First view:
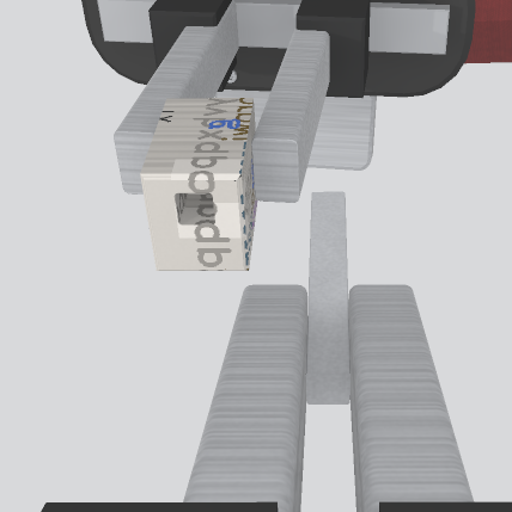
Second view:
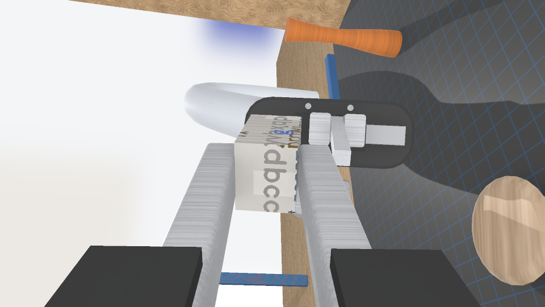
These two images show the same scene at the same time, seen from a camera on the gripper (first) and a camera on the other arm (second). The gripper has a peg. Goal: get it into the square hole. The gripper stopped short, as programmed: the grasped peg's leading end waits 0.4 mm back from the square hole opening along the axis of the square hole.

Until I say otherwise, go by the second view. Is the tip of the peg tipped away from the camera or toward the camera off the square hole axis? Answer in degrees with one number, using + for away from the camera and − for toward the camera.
+0.3

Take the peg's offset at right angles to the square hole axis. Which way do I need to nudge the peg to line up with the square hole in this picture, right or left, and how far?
Left, 29.7 mm

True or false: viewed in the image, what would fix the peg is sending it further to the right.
False

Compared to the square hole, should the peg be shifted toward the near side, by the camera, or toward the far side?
Toward the near side, 1.3 mm.
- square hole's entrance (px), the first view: (195, 209)
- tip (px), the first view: (328, 206)
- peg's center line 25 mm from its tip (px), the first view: (328, 273)
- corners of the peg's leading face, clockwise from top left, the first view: (311, 191), (345, 191), (344, 220), (311, 220)
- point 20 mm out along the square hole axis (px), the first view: (183, 261)
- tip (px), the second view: (342, 158)
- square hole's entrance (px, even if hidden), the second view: (276, 152)
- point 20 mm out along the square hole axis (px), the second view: (279, 138)
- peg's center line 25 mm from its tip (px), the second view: (339, 140)
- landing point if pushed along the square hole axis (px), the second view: (342, 158)
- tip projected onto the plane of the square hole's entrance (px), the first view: (328, 205)

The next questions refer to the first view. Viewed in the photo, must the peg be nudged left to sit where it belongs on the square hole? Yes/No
Yes
